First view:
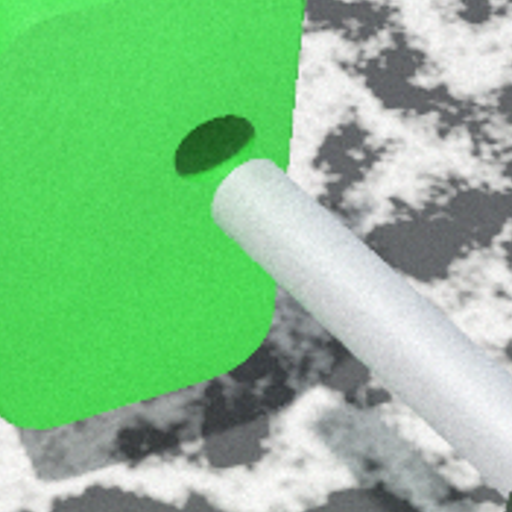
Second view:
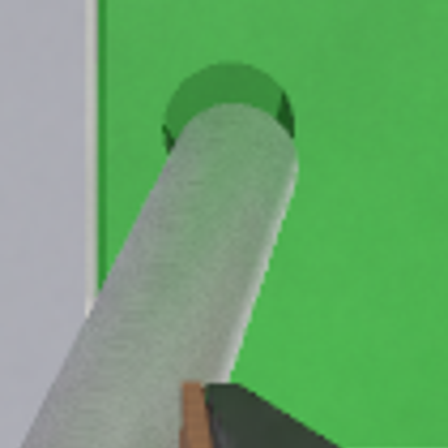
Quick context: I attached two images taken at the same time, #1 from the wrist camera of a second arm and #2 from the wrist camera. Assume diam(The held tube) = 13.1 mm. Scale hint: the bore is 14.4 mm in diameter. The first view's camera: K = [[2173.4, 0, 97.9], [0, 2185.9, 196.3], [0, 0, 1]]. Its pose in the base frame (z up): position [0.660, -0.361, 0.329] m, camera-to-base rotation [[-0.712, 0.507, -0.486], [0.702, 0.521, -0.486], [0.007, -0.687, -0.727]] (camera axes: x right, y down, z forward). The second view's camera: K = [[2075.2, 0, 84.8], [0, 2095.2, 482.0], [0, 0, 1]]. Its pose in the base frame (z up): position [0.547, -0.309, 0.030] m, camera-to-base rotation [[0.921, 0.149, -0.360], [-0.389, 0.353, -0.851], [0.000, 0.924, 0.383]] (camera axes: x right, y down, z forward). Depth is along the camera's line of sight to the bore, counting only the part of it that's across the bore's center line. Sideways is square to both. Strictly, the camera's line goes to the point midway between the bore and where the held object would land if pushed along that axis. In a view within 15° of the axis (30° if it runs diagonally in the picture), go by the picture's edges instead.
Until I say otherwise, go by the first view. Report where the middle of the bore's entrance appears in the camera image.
(214, 149)
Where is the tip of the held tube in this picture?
(245, 194)
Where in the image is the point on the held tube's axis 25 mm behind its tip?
(344, 285)
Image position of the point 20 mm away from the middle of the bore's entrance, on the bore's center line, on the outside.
(267, 235)
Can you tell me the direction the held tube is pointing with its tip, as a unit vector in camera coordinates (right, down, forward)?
[-0.55, -0.54, 0.64]
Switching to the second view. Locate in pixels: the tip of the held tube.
(235, 165)
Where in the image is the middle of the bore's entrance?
(228, 128)
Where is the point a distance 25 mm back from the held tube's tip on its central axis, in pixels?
(197, 253)
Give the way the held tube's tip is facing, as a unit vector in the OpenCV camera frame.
[0.20, -0.46, 0.86]
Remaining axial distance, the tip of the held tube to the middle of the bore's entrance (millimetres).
11.7 mm
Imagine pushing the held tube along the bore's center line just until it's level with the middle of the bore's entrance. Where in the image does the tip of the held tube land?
(228, 138)
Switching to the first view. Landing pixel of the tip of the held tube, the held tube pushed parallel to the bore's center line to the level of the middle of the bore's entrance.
(215, 144)
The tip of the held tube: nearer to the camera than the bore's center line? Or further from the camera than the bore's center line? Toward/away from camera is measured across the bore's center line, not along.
nearer
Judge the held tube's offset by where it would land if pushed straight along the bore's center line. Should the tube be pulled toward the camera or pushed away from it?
pushed
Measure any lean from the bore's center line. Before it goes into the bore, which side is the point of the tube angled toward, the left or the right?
It's angled toward the left.
